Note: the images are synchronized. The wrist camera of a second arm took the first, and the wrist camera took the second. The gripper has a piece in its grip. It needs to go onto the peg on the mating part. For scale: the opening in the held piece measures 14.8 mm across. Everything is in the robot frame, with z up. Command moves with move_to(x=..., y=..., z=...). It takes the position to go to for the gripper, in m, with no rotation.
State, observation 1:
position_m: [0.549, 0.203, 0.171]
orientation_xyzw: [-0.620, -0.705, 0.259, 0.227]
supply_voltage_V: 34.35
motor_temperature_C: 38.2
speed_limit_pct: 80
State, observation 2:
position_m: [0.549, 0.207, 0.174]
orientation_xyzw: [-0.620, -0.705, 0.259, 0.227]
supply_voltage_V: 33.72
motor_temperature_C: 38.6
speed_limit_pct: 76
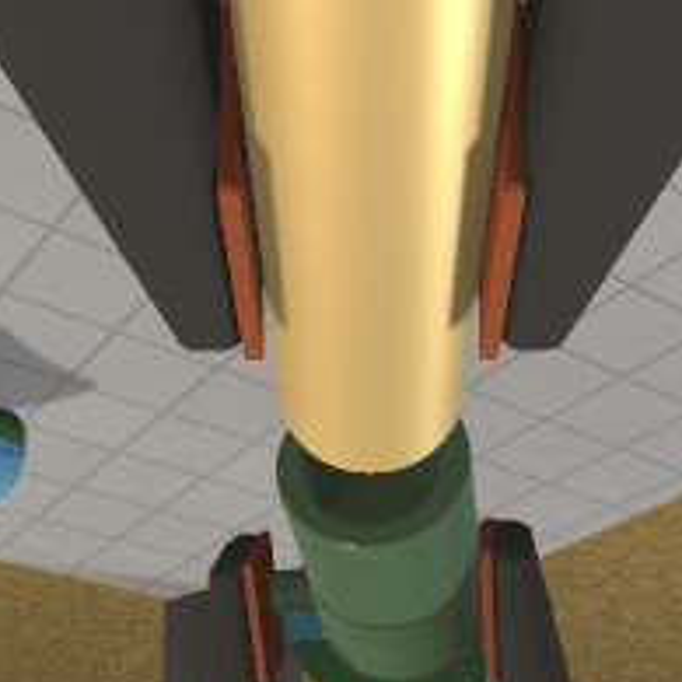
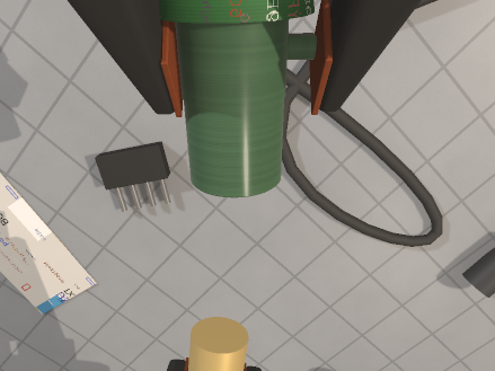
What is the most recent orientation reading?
[-0.620, -0.705, 0.259, 0.227]
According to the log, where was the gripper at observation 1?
[0.549, 0.203, 0.171]
